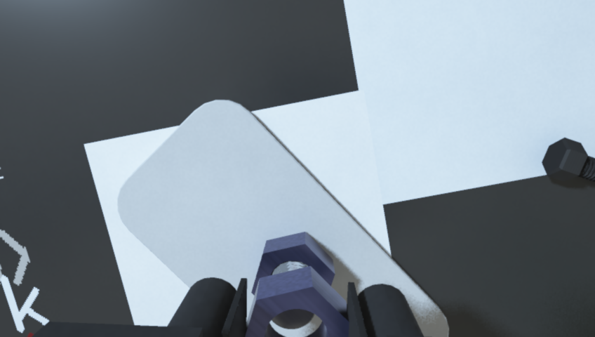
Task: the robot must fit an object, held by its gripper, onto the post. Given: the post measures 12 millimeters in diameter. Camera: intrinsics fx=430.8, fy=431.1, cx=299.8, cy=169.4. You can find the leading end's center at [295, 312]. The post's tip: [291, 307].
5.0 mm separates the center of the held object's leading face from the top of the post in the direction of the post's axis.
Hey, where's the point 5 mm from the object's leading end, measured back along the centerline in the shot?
[296, 324]

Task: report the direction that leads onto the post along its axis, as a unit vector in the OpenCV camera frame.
[0.02, -0.18, 0.98]

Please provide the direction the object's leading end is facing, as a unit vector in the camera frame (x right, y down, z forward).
[-0.02, -0.18, 0.98]

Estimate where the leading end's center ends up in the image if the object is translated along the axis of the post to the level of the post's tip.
[296, 301]

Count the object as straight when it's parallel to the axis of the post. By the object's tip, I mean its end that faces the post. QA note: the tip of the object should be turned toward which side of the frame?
Right

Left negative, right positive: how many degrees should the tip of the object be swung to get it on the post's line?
2.3°

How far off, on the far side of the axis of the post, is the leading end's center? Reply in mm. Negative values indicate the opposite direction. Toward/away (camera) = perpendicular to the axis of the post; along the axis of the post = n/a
-1.5

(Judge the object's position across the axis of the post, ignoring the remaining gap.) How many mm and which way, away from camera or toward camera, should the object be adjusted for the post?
1.5 mm away from the camera.
